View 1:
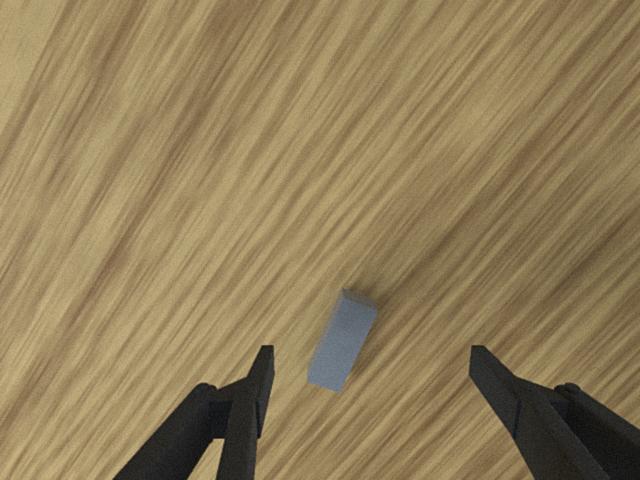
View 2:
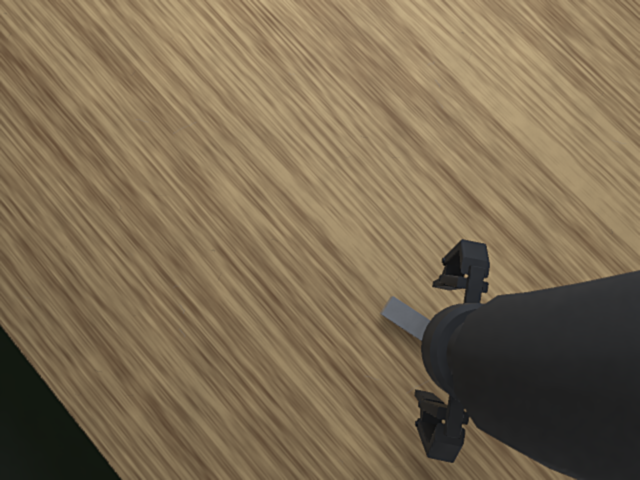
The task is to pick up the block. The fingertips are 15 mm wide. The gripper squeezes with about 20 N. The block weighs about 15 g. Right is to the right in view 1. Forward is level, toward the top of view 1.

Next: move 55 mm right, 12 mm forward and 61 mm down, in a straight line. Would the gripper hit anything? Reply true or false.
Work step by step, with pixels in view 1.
Path of the gripper's tip: (371, 360) to (447, 285)
Height above the table: 49 mm to -12 mm
After 46 mm, a finger hits the block at (330, 326).
Answer: true
